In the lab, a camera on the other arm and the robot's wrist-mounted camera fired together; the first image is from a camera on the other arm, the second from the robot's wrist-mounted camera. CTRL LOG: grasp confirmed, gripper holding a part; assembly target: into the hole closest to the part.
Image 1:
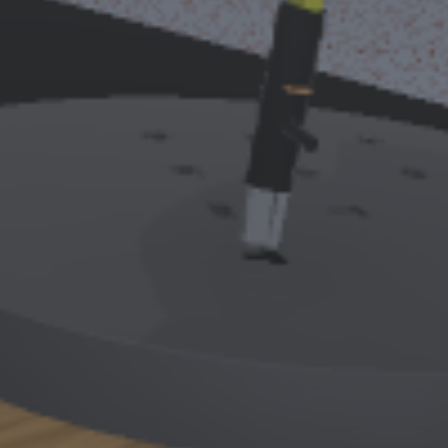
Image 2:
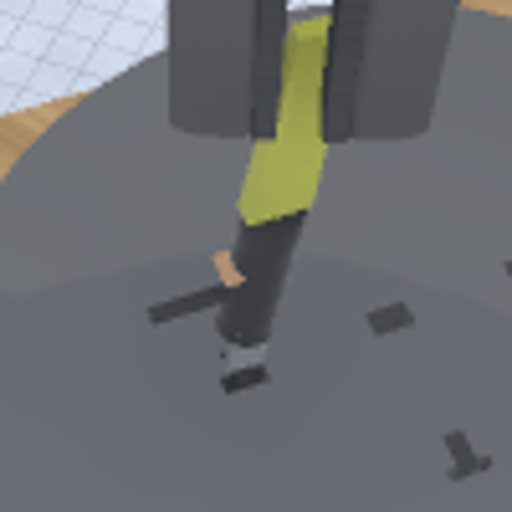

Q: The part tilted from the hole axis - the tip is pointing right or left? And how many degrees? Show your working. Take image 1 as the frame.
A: Tip at [256, 242]
30 mm back along its center line: [296, 39]
If it were straight, that would be at [278, 37]
The difference has a component of 17.7 px right
At about 7.19 px/mm, that's 17.7 / 7.19 = 2.5 mm
Its back end leans asin(2.5 / 30) = 5° that way, so its tip points left
Final answer: left, 5 degrees
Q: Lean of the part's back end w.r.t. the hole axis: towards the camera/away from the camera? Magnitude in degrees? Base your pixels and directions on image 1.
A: away, 3 degrees
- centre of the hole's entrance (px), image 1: [262, 256]
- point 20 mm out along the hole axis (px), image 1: [277, 123]
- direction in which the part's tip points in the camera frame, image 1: [-0.19, 0.95, 0.25]
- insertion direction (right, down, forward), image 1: [-0.11, 0.95, 0.30]
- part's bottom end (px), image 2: [237, 352]
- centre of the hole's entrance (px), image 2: [239, 368]
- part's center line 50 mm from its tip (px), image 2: [297, 121]
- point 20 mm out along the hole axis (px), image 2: [251, 281]
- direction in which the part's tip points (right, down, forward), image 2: [-0.12, 0.37, 0.92]
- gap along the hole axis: 2.2 mm
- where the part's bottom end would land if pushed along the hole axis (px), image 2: [236, 361]
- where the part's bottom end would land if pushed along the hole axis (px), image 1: [255, 256]
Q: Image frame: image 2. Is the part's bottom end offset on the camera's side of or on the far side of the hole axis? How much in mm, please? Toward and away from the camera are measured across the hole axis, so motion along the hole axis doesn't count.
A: far side, 1.0 mm
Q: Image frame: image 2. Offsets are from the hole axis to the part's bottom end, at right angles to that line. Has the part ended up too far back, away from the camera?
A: Yes
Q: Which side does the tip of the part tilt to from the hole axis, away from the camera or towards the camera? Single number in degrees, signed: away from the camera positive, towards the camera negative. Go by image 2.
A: 4
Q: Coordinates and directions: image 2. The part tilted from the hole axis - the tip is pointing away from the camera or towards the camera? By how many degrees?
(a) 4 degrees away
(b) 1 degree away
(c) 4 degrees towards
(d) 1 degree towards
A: a
